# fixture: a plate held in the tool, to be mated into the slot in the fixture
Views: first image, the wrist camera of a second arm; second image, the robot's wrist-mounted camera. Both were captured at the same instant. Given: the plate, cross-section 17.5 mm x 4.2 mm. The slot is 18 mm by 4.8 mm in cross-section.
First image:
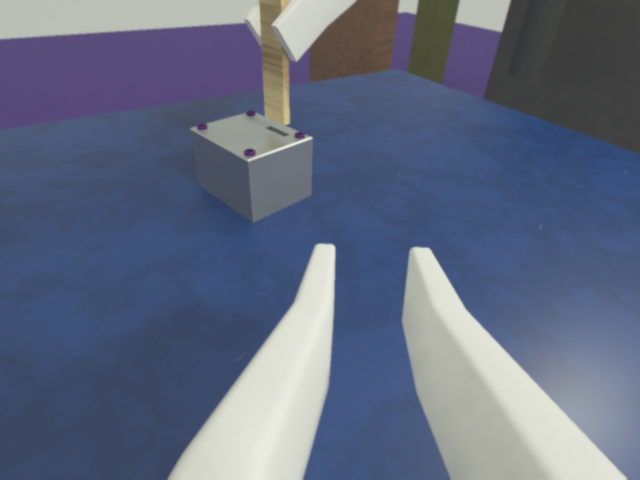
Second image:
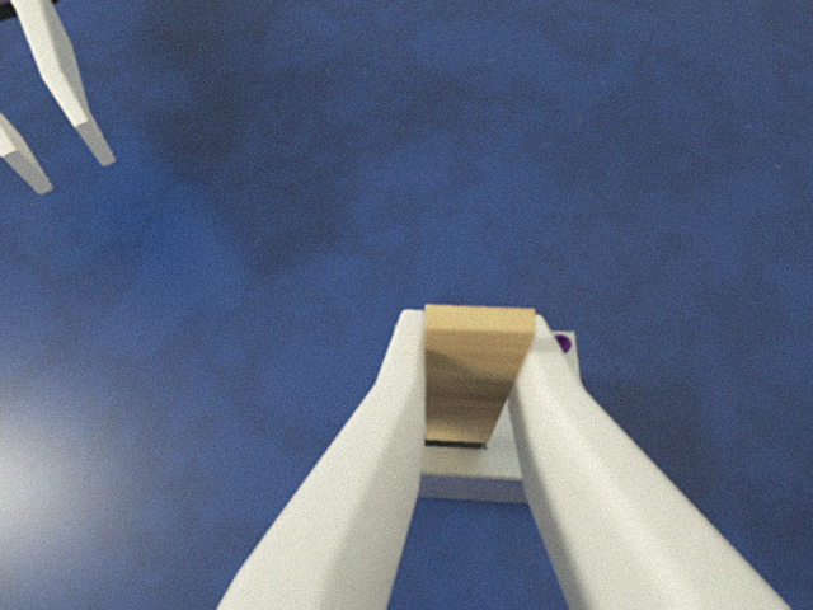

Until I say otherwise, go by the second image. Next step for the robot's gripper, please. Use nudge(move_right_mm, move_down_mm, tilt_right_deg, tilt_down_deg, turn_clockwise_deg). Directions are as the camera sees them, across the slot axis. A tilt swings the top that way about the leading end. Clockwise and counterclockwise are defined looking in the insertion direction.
nudge(0.0, 0.0, 0, 0, 0)
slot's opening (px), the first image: [277, 131]
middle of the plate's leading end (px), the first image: [277, 120]
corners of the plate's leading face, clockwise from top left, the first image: [265, 117], [270, 115], [289, 123], [283, 125]
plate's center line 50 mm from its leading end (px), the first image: [274, 26]
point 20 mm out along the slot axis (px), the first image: [276, 97]
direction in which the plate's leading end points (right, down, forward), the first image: [-0.03, 0.80, 0.60]
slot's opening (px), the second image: [455, 439]
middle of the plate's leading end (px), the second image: [456, 433]
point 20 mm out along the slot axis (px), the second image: [459, 419]
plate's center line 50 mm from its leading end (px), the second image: [471, 362]
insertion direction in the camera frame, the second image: [0.04, 0.50, 0.87]
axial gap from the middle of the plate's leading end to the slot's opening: 7 mm
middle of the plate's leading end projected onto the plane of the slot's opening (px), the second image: [455, 439]
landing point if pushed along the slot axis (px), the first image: [277, 131]
